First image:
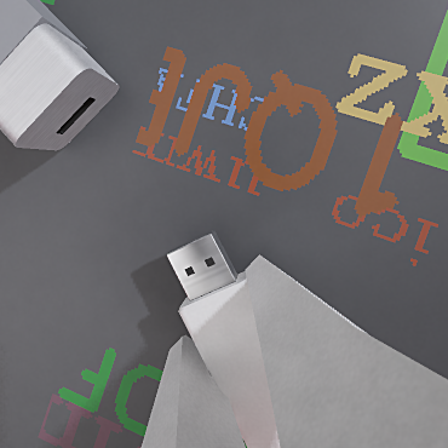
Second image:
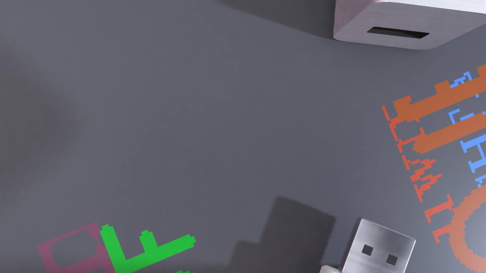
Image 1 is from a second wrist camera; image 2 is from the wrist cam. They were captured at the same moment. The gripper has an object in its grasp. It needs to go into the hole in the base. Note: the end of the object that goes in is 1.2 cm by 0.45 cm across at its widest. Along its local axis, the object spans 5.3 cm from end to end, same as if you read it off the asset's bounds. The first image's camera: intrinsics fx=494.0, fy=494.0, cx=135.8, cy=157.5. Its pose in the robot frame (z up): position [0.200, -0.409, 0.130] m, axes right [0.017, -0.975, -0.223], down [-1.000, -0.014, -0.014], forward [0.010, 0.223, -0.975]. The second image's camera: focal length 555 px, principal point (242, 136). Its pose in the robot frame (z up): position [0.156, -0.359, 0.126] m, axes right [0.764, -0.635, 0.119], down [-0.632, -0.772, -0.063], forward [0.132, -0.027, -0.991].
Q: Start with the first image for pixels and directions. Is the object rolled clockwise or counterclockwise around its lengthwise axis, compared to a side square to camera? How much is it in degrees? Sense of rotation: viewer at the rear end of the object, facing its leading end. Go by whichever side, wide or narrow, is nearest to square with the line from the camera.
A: counterclockwise, 17°
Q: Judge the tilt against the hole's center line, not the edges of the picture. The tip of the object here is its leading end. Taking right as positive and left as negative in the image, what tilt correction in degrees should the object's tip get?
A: -16°
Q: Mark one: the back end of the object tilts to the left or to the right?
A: left
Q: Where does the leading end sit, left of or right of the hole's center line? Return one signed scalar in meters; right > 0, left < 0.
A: -0.001
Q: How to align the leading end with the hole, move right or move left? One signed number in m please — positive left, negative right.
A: -0.001
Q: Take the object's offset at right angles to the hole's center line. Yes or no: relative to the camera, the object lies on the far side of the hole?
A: No
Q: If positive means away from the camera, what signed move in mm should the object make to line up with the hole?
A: +2 mm
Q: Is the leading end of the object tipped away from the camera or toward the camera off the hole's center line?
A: toward
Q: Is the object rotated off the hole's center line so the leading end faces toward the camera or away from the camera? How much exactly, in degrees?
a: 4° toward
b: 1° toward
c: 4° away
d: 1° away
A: a
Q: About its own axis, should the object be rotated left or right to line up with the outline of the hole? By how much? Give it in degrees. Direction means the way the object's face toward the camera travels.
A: right, 7°
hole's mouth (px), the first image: (76, 116)
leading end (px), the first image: (190, 242)
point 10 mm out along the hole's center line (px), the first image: (102, 144)
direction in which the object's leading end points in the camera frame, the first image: [-0.45, -0.89, 0.10]
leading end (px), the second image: (386, 227)
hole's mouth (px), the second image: (397, 32)
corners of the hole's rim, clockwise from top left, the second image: (365, 32), (373, 26), (430, 33), (420, 38)
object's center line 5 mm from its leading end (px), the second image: (378, 250)
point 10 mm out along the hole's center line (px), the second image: (394, 78)
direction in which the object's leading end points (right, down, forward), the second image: [0.37, -0.93, 0.09]
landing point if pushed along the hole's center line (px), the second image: (399, 30)
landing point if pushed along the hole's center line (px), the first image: (71, 116)
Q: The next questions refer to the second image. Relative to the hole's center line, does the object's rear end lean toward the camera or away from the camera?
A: toward
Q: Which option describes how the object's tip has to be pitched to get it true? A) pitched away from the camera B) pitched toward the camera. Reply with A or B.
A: B
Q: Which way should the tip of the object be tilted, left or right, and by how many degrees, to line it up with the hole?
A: Left, 16 degrees
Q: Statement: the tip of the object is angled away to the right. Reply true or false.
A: true
